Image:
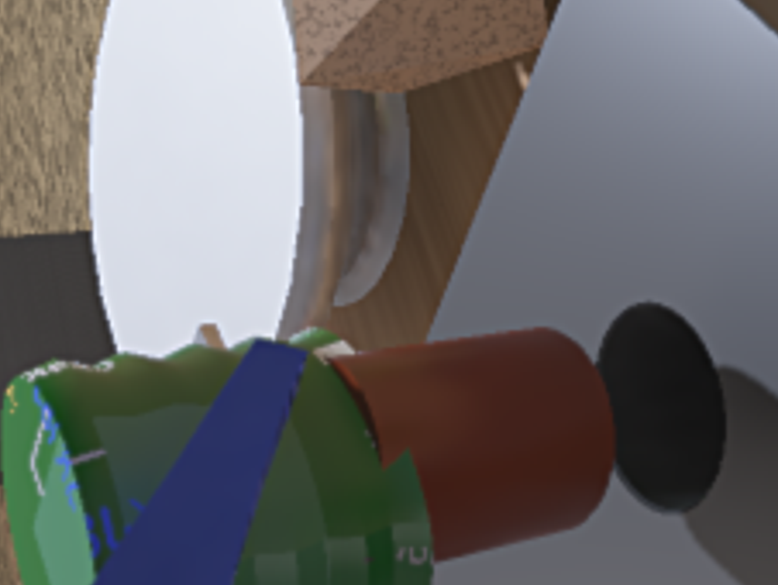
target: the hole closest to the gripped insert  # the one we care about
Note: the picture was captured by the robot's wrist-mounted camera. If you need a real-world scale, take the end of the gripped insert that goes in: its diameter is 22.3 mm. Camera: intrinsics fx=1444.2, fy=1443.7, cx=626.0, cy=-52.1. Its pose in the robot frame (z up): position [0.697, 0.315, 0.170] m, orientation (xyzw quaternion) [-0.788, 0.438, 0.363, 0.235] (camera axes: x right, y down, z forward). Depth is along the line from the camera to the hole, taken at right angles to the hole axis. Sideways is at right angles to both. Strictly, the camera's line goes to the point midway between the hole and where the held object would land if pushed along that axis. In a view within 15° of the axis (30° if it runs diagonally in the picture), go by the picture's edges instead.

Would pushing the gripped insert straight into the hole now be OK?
Yes. It's lined up and straight, so slide it straight in.
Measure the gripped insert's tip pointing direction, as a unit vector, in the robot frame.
[0.00, 0.00, -1.00]
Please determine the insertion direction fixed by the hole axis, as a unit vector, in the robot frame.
[0.00, 0.00, -1.00]
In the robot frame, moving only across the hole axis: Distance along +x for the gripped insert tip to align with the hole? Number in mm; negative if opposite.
0
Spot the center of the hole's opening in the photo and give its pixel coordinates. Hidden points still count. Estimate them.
[656, 406]
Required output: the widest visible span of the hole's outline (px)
206
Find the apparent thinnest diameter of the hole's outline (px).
123
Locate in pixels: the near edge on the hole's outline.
[720, 394]
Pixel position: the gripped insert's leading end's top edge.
[542, 331]
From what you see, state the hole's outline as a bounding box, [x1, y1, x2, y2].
[596, 306, 722, 509]
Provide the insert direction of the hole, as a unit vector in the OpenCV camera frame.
[0.78, 0.05, 0.63]
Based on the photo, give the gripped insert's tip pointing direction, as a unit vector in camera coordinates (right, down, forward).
[0.78, 0.05, 0.63]
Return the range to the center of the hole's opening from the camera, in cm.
18.3 cm
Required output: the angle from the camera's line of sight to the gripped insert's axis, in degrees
55
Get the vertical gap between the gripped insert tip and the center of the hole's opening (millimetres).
15
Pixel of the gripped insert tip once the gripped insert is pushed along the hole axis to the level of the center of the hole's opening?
[656, 406]
